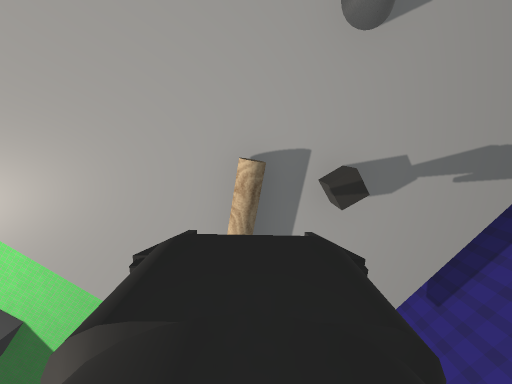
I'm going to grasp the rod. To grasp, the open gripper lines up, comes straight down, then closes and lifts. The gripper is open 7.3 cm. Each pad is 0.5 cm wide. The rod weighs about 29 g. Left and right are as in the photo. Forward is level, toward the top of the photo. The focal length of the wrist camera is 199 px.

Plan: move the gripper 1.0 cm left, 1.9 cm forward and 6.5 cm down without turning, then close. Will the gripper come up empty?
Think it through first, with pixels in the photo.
Open fingertips: [203, 186] and [278, 188]
Their height above the table: 0.8 cm
Way in: clear.
The fingers overlap it by 1.8 cm from their tips.
Width at the pads: 2.5 cm
Once gripped, the pads press on it head-on.
Weight: about 29 g
Center of mass: [244, 208], 2.0 cm horizontally from the middle of where it's gripped
The pads can hold that.
Answer: No
